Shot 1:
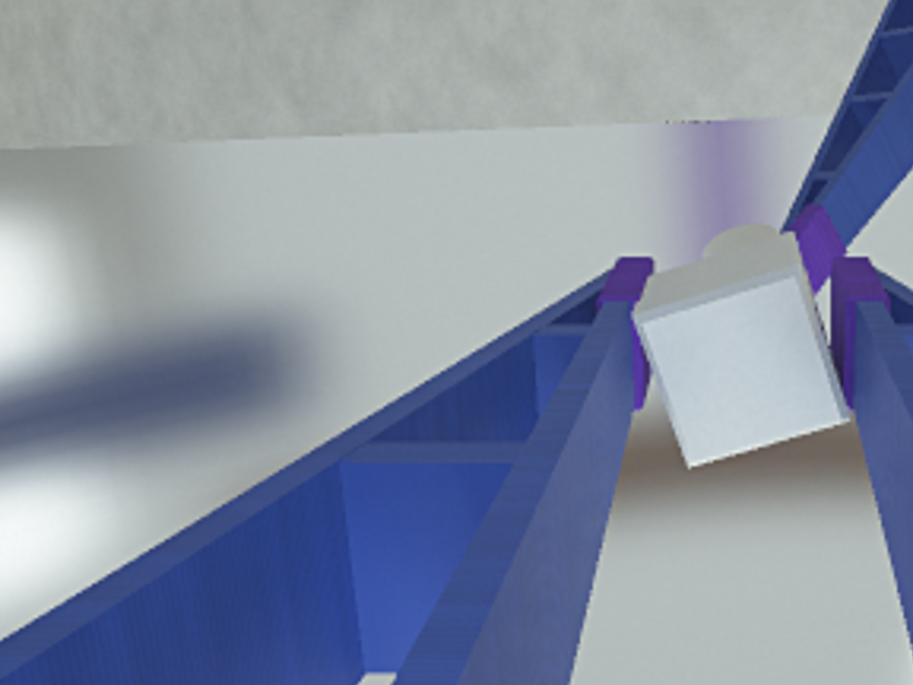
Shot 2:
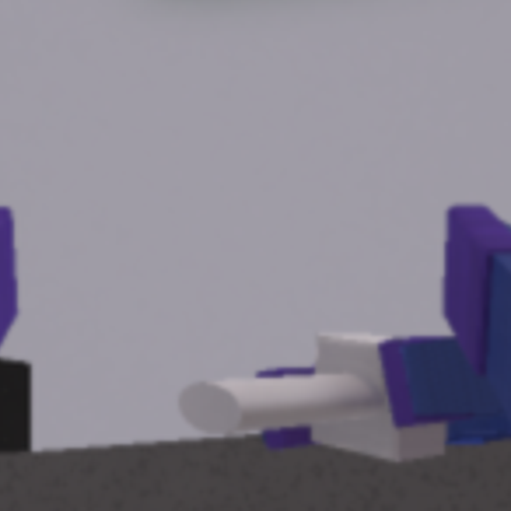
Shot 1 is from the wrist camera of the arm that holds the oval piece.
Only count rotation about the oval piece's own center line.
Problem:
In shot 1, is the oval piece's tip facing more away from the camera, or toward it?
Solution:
Away
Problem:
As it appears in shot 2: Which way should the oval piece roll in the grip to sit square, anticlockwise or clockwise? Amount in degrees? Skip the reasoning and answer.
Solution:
Anticlockwise, 18°
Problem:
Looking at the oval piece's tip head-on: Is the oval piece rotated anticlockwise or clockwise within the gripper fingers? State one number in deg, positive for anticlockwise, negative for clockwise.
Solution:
-18
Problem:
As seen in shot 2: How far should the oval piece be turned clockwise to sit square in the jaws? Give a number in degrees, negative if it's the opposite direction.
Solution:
-18
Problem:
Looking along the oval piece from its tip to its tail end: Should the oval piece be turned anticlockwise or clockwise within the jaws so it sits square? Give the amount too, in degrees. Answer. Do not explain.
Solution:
Anticlockwise, 18°
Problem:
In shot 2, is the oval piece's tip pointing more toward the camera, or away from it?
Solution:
Toward
